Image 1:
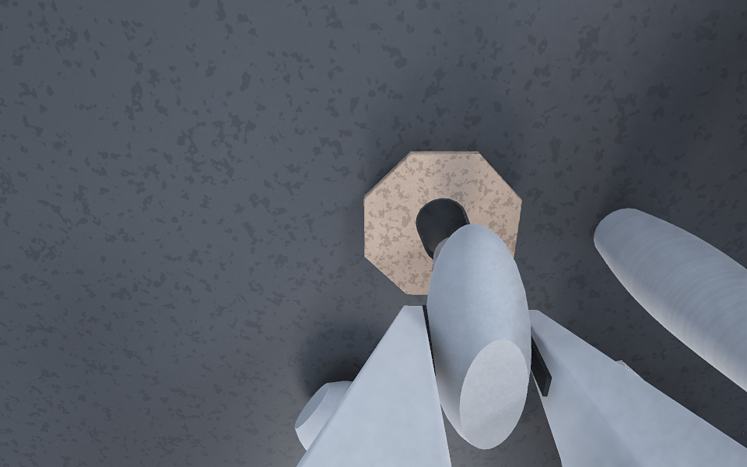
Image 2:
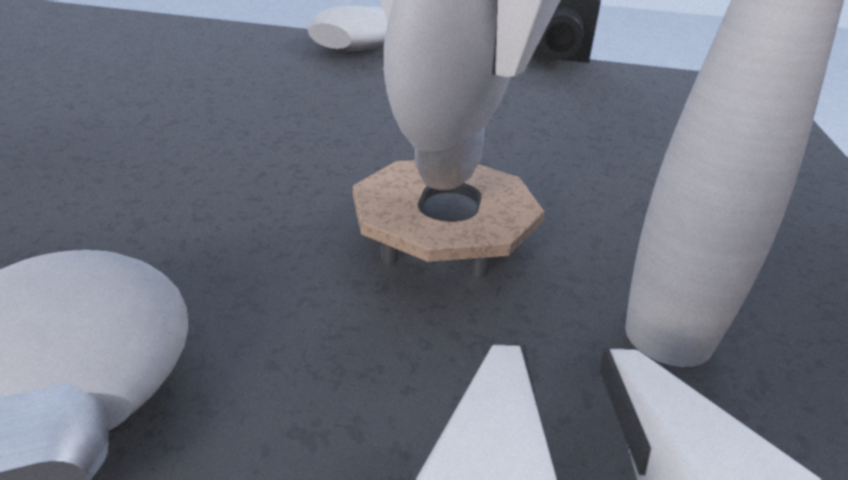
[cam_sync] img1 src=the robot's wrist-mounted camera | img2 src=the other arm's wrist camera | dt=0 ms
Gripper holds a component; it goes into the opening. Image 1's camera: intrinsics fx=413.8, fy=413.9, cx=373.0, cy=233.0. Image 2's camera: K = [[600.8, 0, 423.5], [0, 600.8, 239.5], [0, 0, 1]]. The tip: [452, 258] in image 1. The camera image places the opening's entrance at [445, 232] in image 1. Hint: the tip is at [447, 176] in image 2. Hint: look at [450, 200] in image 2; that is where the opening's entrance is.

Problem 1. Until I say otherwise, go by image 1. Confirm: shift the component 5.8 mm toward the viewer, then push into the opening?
No. Twist the component 23.6° anticlockwise, as seen from its tail end. Then make that move, and slide it straight in.

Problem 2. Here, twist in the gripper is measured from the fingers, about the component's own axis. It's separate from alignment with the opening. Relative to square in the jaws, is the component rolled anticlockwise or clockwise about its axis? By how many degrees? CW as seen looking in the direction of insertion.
0.0°

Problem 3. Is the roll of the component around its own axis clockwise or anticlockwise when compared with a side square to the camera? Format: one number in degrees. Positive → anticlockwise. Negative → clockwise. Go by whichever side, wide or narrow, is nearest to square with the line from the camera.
-19.3

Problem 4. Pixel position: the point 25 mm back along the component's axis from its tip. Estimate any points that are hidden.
[464, 298]

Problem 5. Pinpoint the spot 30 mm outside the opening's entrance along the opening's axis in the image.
[457, 272]

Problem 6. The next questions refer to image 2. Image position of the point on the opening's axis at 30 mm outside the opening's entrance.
[457, 107]

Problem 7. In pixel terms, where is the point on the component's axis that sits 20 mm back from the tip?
[452, 111]

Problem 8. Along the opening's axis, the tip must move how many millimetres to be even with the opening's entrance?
10.6 mm

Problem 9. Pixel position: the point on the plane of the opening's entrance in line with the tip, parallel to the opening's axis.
[445, 208]

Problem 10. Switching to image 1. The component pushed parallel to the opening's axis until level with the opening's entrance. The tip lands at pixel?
[448, 245]
